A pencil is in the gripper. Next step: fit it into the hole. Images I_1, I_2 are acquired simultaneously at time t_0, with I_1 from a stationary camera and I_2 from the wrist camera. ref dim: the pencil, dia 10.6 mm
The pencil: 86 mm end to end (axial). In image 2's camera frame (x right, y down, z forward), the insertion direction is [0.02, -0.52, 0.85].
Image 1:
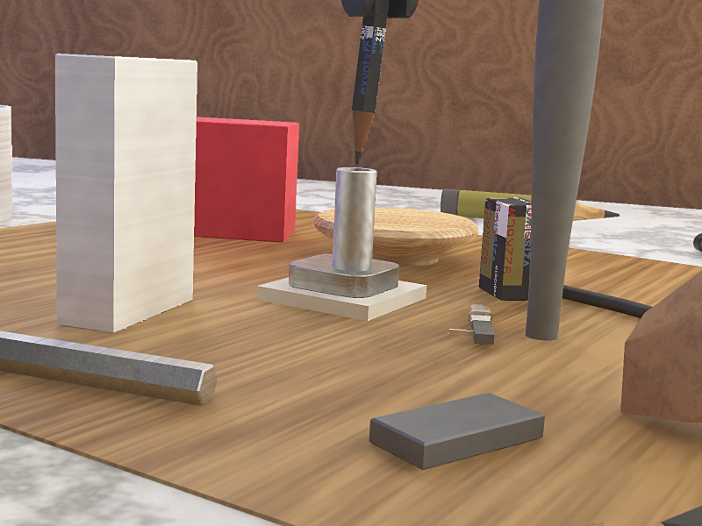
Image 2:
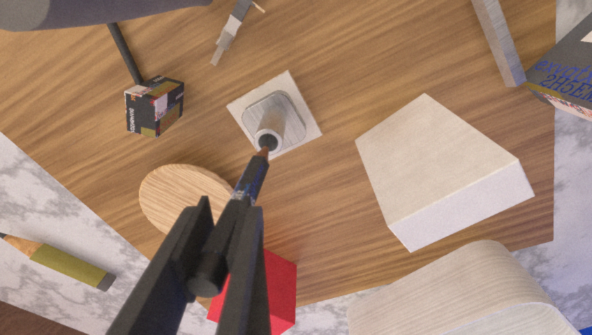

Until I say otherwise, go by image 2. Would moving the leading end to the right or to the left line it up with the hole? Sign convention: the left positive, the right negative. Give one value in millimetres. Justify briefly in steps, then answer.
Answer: Leading end at (267, 144), hole at (268, 142)
Gap along the axis ≈ 2.0 mm
Pushed straight in, it lands at (268, 142)
Its miss has a component of 0.0 px to the right
Scale that way ≈ 1.83 px/mm
Offset = 0.0 / 1.83 = 0.0 mm
=> 0.0
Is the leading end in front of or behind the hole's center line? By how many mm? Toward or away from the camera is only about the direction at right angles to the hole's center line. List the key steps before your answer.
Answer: Image 2: leading end at (267, 144), hole at (268, 142)
Image 1: leading end at (356, 164), hole at (356, 169)
Let g be the gap along the axis, d the offset away from image 2's camera, and s the offset to the right in image 2
s ≈ 0.0 mm
In image 2 it looks 1.0 mm out along the axis: 0.46 g + 0.89 d = 1.0
In image 1 it looks 2.0 mm out along the axis: 1.0 g + 0.09 d - 0.03 s = 2.0
Solving: g = 2.0 mm, d = 0.1 mm
=> Behind, 0.1 mm
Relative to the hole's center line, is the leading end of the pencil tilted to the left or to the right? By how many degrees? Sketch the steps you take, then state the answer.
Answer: Leading end at (267, 144)
50 mm back along its center line: (241, 203)
If it were straight, that would be at (252, 203)
The difference has a component of 11.1 px to the left
At about 2.65 px/mm, that's 11.1 / 2.65 = 4.2 mm
Its back end leans asin(4.2 / 50) = 5° that way, so its leading end points to the right
=> Right, 5°
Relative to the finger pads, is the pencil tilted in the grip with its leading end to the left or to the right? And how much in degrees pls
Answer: Right, 6°
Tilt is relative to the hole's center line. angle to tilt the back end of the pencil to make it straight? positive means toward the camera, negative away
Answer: +2°
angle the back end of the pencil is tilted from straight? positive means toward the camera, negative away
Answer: -2°
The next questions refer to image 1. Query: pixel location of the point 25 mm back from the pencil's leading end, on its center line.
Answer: (364, 101)
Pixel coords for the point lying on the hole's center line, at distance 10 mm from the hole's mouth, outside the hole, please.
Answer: (358, 144)
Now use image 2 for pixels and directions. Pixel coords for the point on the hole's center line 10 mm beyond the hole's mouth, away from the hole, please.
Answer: (266, 151)
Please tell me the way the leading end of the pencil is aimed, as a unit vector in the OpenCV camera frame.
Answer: [0.11, -0.52, 0.85]
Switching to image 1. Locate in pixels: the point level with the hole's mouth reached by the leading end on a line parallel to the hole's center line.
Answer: (356, 169)
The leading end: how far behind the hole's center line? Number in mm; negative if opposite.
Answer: 0.1
